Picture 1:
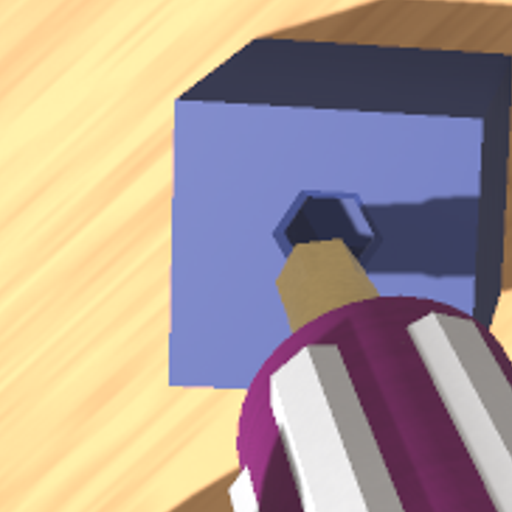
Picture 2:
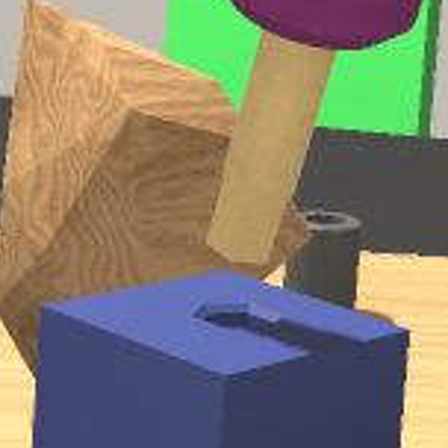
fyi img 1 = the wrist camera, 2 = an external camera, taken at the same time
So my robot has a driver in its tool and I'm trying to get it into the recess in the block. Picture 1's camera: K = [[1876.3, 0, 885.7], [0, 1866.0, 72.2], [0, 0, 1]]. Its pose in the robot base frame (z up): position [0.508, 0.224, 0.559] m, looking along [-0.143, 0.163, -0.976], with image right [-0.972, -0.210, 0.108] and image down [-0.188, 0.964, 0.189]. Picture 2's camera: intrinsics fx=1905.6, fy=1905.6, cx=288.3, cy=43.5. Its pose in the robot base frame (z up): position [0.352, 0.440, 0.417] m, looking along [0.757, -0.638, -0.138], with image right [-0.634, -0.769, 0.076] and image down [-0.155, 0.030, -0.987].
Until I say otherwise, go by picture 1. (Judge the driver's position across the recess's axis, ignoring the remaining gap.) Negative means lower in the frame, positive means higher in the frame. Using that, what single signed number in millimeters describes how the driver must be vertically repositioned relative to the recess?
+1.6 mm
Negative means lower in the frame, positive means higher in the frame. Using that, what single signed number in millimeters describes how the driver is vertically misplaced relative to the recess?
-1.6 mm
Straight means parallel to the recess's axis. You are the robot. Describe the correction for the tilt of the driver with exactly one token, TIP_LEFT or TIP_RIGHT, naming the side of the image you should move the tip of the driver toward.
TIP_RIGHT
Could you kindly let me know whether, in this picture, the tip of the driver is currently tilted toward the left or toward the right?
The tip is tilted toward the left.
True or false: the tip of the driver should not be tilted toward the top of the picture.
True
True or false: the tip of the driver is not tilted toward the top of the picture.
False
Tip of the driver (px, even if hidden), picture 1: (319, 274)
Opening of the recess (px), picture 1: (327, 236)
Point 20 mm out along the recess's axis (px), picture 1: (292, 290)
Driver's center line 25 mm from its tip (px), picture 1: (359, 370)
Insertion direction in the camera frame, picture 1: [-0.11, -0.19, 0.98]
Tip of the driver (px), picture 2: (239, 248)
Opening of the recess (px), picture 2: (238, 315)
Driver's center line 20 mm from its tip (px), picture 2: (278, 112)
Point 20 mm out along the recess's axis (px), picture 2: (249, 162)
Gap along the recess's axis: 9.2 mm
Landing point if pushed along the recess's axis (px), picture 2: (234, 318)
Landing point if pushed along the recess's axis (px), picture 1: (334, 250)
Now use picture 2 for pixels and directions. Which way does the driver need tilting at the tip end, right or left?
Right
